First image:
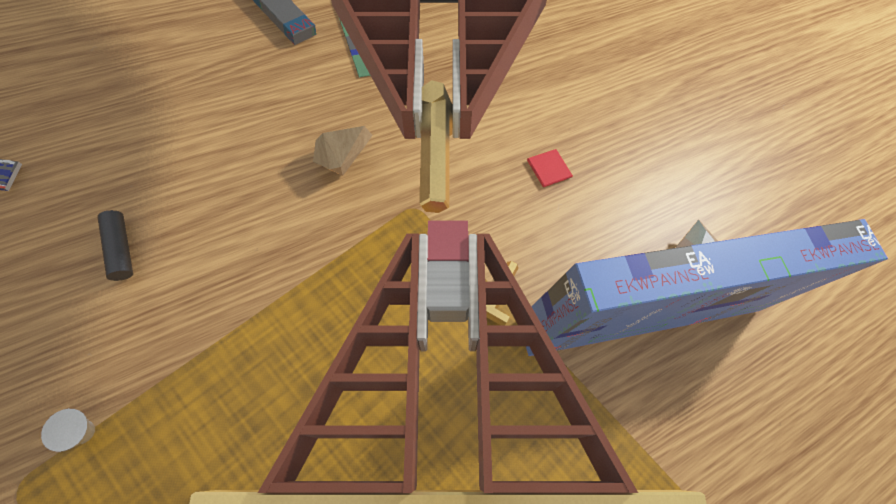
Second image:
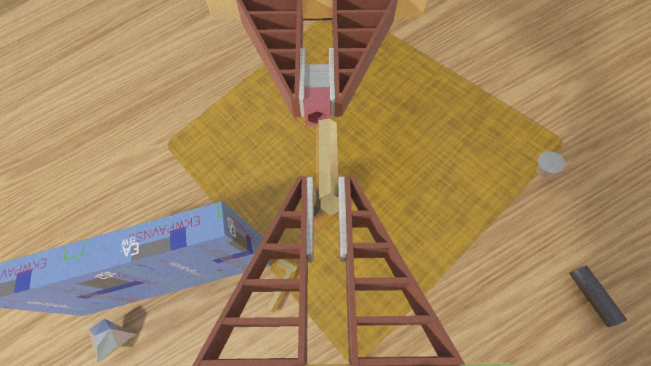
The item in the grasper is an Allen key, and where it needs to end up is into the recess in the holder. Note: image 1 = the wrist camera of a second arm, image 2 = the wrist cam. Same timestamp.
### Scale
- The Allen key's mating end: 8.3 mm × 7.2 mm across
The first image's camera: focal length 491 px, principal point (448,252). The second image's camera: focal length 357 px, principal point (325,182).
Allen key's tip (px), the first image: (434,207)
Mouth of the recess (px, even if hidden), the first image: (448,230)
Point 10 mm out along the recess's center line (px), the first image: (448,198)
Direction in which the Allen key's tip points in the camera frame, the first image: [0.00, 0.92, -0.40]
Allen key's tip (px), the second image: (326,123)
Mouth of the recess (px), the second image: (317,117)
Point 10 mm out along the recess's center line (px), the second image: (317,138)
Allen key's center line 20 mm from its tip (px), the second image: (326,168)
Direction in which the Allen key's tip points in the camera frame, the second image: [-0.01, -0.91, 0.42]
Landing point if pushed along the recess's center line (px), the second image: (326,112)
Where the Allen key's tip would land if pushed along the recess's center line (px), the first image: (434,224)
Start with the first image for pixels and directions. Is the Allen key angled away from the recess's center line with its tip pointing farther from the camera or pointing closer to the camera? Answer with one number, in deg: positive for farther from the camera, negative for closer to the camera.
0.0
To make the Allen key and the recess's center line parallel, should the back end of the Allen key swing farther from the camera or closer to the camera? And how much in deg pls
0.0°
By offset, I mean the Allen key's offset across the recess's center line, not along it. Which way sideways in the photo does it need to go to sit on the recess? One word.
right
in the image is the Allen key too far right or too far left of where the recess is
too far left
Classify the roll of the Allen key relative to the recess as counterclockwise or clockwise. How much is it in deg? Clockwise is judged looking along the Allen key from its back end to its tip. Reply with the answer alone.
16.5° clockwise
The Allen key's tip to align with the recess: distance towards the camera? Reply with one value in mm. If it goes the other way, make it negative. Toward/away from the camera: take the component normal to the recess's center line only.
-4
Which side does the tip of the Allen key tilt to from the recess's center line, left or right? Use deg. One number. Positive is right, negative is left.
0.0
